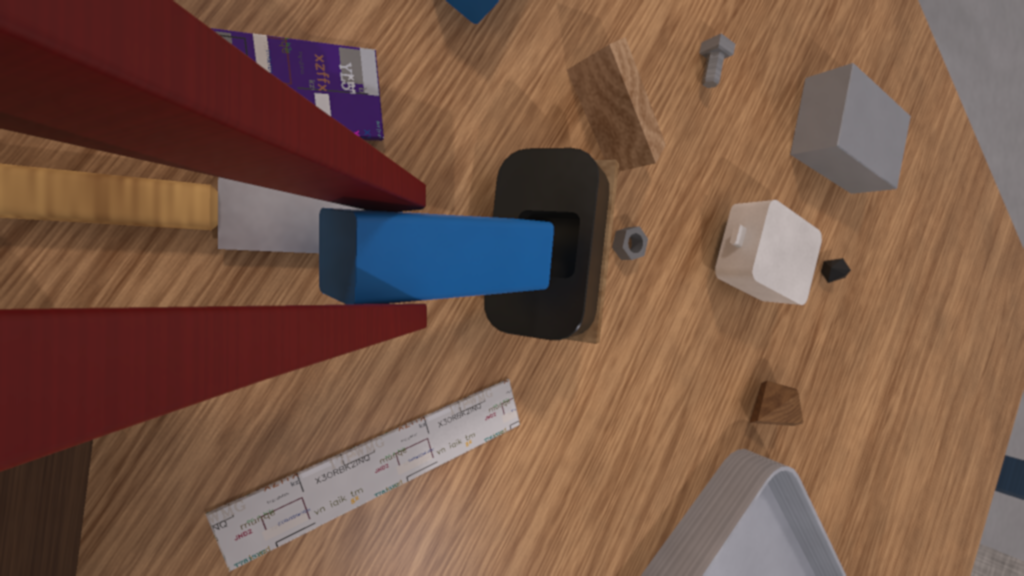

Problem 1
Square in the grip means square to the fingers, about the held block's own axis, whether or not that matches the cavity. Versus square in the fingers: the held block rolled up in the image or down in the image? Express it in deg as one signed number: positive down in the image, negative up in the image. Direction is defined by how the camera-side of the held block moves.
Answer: 12
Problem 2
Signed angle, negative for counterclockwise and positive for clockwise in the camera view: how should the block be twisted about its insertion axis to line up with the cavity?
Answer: -4°
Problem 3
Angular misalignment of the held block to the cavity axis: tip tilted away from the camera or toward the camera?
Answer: Toward
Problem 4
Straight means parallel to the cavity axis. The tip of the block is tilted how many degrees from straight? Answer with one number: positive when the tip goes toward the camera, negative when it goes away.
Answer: +22°
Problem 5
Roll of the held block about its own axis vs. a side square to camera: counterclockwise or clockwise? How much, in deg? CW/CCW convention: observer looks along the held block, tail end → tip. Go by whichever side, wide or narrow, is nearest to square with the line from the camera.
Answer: 7 deg clockwise
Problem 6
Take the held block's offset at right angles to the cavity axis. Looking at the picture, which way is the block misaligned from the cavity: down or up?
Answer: Down
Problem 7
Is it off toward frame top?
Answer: No
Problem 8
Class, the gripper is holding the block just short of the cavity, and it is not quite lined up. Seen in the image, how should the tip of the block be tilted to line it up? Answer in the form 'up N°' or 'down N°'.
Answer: down 12°
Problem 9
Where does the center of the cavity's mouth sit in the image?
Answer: (545, 243)
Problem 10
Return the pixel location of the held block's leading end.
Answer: (527, 252)
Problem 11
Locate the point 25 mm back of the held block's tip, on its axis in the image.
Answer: (473, 253)
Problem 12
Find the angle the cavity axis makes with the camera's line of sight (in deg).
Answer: 20
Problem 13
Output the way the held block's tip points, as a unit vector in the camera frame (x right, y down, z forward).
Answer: [0.73, -0.06, 0.68]
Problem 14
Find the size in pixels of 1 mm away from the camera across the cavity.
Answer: 2.4
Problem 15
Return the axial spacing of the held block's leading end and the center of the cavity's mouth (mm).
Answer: 17.1
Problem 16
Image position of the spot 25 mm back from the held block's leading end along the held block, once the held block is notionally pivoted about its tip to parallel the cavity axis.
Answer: (499, 245)
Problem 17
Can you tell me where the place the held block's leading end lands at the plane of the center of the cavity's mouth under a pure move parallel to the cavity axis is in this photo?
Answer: (542, 256)
